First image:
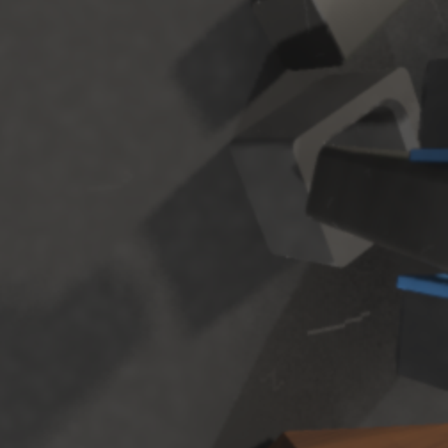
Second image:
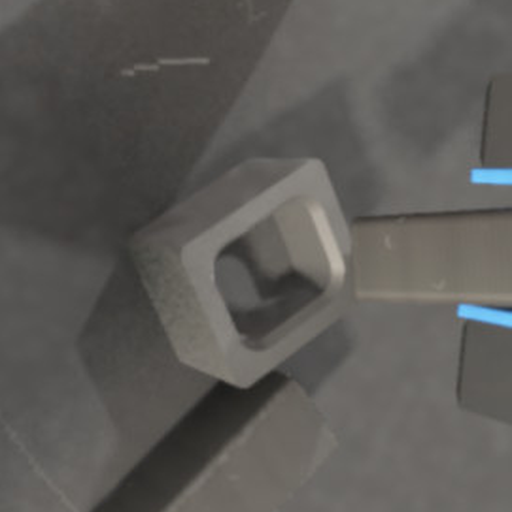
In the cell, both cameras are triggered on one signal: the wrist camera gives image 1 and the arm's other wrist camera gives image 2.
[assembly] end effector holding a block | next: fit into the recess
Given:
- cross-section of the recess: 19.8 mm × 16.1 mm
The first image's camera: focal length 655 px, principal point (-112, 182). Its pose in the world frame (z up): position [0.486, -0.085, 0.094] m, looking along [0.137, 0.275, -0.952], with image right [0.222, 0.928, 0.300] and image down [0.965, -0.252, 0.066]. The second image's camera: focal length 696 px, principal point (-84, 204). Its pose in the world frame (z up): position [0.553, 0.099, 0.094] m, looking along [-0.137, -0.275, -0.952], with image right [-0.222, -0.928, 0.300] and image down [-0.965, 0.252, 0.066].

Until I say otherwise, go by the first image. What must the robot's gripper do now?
Tilt the block's tail end 9 deg toward the top of the picture and 13 deg further from the camera, pivoting on its leading end. Twist it 32 deg anticlockwise, as seen from its tail end. Move the block 0.0031 m toward the top of the picture and 0.0115 m further from the camera. Then guide it straight in.
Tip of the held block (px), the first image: (357, 185)
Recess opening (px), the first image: (372, 166)
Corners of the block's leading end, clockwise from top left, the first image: (318, 143), (412, 151), (394, 225), (301, 218)
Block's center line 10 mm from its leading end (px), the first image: (411, 200)
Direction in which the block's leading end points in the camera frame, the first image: [-0.07, -0.21, 0.98]
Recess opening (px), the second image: (280, 272)
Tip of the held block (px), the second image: (380, 259)
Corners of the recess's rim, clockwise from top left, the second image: (211, 260), (309, 193), (344, 283), (251, 353)
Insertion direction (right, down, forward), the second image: [-0.30, -0.07, 0.95]
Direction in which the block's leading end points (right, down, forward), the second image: [-0.51, 0.08, 0.86]
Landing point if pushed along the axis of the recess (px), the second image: (341, 253)
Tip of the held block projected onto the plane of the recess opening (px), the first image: (319, 182)
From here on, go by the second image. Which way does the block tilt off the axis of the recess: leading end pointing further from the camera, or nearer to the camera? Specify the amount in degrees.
Nearer, 12 deg
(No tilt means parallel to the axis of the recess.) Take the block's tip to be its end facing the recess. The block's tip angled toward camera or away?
toward
